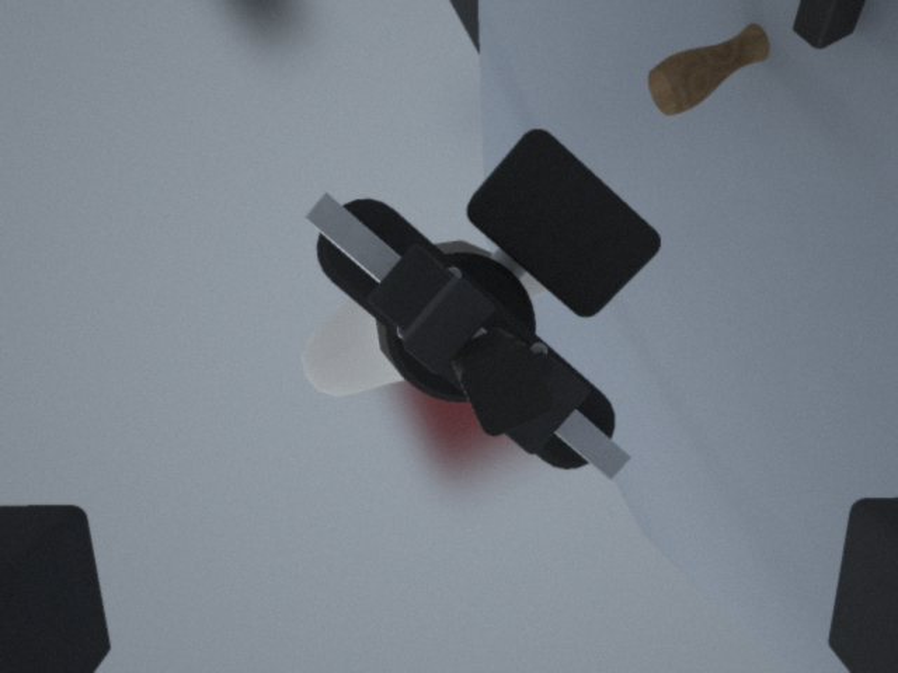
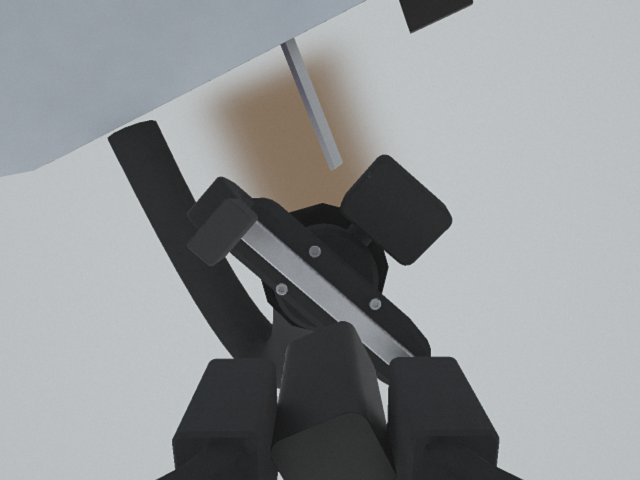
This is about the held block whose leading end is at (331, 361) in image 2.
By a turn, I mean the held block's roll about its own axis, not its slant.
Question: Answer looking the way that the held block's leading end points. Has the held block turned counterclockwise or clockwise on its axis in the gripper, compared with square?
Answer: Counterclockwise
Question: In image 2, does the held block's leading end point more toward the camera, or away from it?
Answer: Away
